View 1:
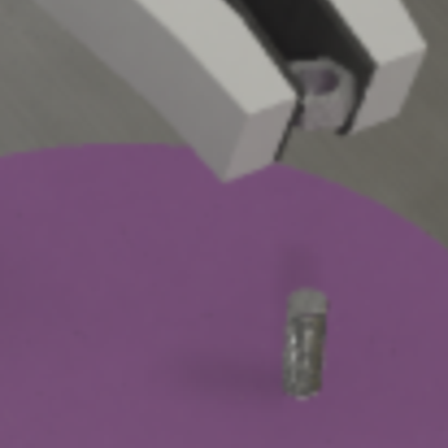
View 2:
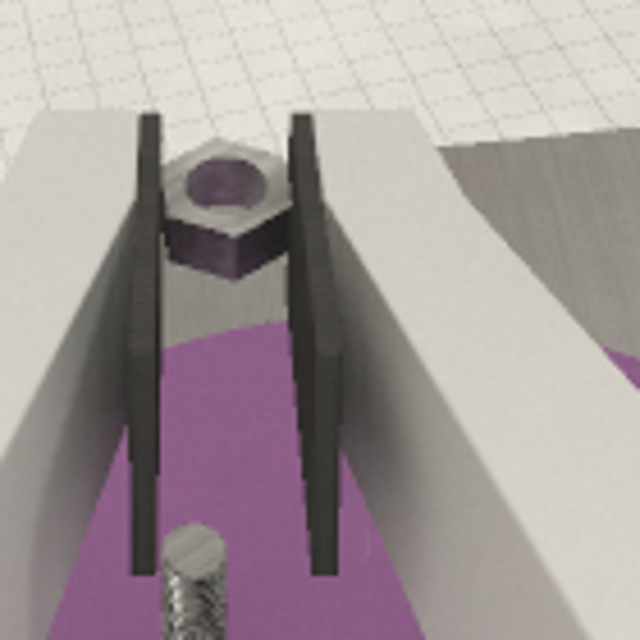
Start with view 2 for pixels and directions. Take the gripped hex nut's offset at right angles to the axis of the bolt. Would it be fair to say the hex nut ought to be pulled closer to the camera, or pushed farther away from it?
pulled
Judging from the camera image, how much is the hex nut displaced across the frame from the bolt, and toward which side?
2 mm toward the right
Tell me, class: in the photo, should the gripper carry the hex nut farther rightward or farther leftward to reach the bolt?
It should carry it farther leftward.
